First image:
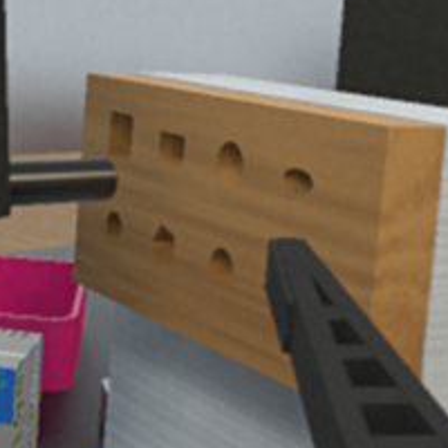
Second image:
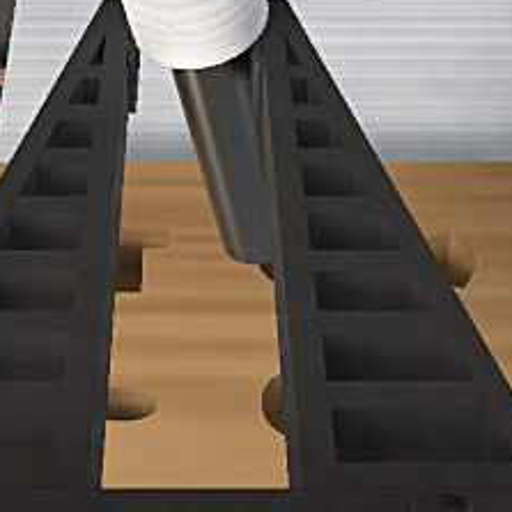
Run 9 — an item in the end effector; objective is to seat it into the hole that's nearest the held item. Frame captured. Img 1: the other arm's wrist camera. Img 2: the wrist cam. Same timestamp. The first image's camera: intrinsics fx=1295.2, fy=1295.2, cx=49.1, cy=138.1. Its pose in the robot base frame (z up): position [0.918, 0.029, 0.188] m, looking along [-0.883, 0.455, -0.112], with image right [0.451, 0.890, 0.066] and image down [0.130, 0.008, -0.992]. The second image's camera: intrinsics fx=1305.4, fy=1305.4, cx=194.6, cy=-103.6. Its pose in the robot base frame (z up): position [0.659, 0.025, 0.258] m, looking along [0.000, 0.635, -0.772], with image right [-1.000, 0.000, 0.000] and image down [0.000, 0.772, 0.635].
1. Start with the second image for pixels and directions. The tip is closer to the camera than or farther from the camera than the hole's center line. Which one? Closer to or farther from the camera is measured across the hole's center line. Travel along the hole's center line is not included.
Farther
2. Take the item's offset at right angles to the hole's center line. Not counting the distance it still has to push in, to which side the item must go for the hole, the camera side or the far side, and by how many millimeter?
To the camera side, 1.8 mm.
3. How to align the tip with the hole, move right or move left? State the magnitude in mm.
7.9 mm right
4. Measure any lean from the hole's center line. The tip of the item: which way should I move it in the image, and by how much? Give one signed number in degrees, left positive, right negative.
11°
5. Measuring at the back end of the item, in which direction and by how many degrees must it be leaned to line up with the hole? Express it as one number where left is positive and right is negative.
-11°
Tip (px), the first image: [107, 179]
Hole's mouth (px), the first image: [229, 163]
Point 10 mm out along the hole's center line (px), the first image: [197, 163]
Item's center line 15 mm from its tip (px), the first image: [58, 181]
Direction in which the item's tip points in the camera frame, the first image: [0.79, -0.02, 0.61]
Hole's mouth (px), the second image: [297, 403]
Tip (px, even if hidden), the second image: [257, 239]
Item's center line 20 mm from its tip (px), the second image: [234, 151]
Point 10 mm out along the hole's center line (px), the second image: [300, 370]
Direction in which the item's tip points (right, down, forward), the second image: [0.18, 0.76, 0.62]
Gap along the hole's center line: 40.5 mm
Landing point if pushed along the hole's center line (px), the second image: [250, 388]
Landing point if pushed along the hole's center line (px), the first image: [246, 178]
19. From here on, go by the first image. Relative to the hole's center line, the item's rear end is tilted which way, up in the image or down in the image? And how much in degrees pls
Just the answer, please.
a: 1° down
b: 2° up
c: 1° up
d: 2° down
d
